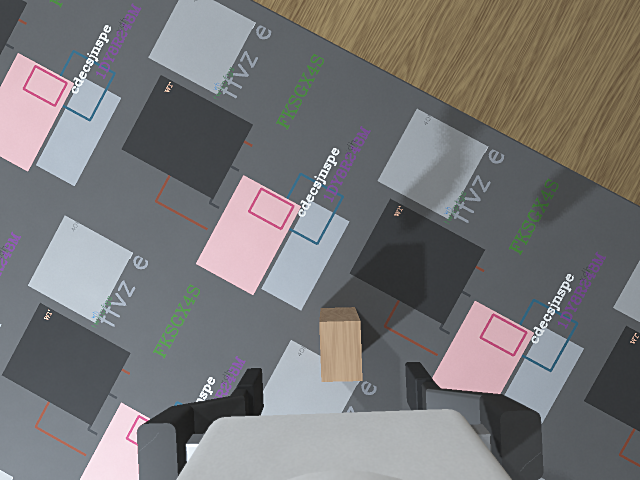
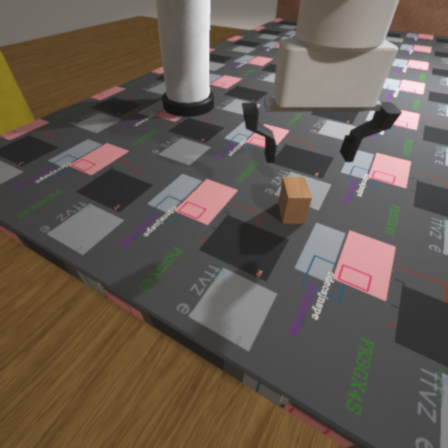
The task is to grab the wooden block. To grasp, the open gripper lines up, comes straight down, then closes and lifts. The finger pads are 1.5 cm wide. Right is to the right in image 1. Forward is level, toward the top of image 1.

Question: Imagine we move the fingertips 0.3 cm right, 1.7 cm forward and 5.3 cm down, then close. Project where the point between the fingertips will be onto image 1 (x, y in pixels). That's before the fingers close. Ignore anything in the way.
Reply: (337, 318)

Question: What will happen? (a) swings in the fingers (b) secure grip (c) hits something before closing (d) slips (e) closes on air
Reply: b

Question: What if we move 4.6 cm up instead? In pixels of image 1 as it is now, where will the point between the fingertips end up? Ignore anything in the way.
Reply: (337, 453)

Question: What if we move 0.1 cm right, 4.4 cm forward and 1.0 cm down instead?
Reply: (335, 284)
